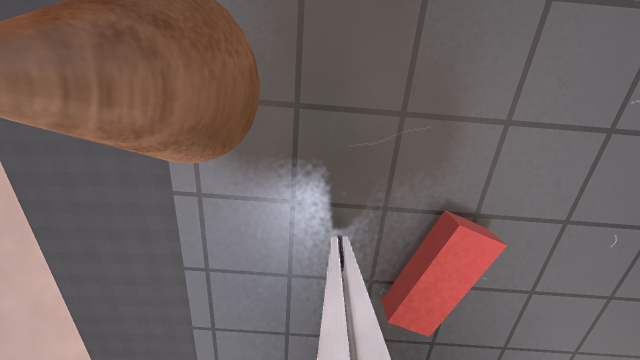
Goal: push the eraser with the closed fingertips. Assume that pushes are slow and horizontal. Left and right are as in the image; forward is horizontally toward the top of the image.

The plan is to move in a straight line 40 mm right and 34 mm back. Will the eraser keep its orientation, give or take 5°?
No

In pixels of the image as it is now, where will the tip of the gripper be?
[419, 300]

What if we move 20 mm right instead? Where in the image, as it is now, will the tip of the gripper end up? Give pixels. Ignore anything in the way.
[384, 240]

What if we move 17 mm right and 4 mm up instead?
[379, 246]

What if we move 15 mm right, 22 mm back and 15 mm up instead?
[374, 306]

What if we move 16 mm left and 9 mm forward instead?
[301, 221]
